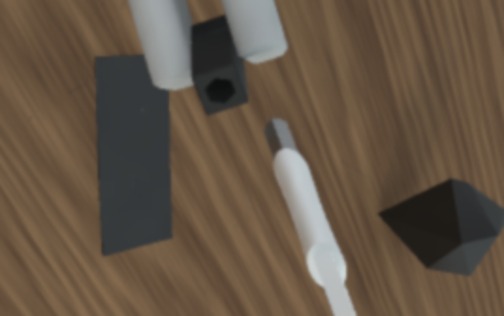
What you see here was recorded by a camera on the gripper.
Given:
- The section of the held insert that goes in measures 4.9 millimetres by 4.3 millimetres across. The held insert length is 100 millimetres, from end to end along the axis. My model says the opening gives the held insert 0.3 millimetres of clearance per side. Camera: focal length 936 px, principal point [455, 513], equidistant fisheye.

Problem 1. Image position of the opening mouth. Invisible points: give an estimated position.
[220, 90]
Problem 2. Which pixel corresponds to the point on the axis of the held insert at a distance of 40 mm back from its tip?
[336, 291]
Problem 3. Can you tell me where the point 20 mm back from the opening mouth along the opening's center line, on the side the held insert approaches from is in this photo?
[224, 150]
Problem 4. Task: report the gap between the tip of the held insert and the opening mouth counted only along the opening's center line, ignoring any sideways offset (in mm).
3.1 mm
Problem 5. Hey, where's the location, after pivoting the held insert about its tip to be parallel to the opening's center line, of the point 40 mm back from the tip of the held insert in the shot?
[296, 262]
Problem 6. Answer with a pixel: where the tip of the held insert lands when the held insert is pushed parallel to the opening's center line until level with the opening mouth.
[272, 114]
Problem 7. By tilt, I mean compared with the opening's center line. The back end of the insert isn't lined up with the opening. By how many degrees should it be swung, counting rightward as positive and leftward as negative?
-8°
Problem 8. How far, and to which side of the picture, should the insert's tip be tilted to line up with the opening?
8° to the right
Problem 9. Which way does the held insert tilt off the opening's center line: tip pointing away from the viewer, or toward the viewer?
Toward
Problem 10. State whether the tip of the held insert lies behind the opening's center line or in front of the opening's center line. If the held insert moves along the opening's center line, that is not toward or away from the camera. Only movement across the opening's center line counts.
Behind
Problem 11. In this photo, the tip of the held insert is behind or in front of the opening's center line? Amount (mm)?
Behind, 6.5 mm
